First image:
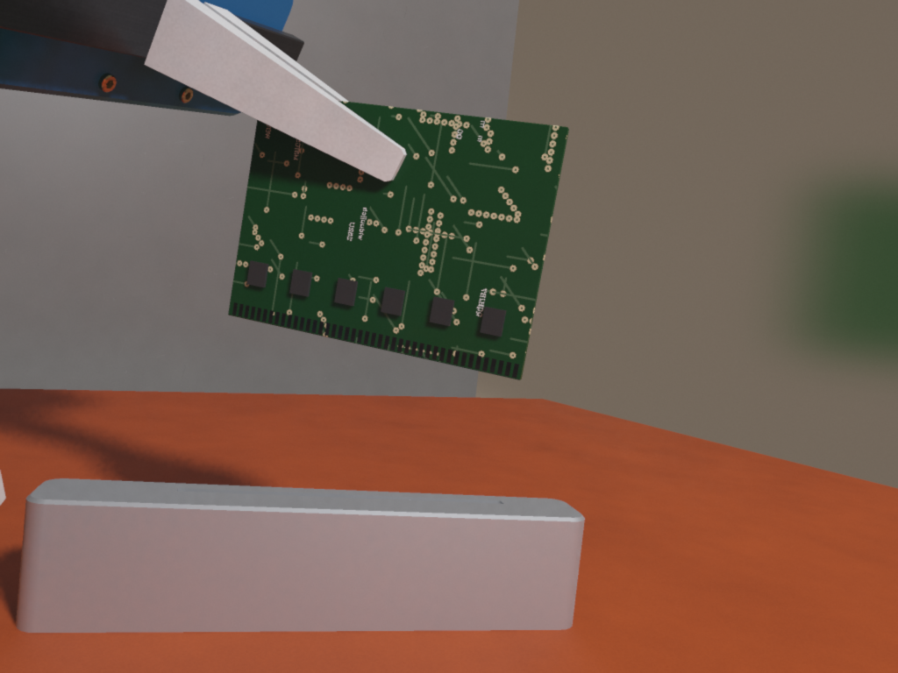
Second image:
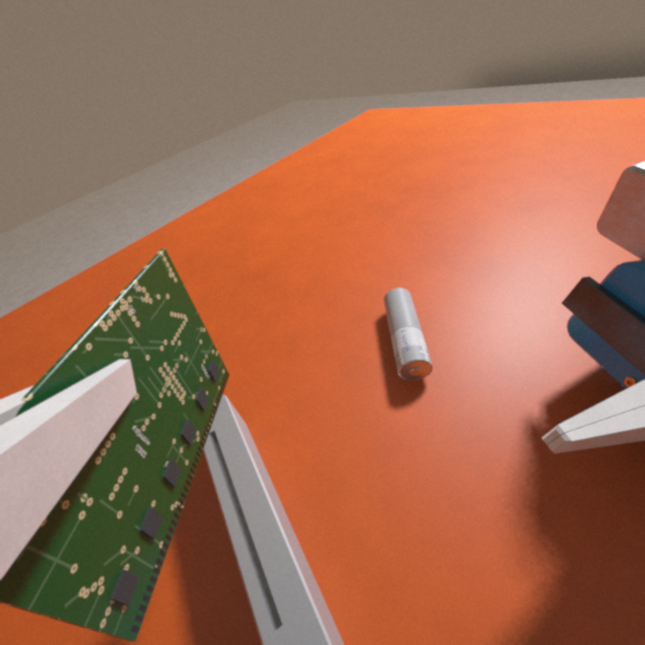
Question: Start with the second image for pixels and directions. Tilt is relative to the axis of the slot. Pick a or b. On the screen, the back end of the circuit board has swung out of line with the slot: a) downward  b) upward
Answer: b

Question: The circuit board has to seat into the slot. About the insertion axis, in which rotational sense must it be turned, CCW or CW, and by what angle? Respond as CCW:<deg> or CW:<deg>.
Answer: CCW:32

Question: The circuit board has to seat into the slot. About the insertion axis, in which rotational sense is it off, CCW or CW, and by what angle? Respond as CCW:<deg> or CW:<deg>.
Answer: CW:32

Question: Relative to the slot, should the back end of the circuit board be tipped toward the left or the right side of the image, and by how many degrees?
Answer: Toward the left side, 2 degrees
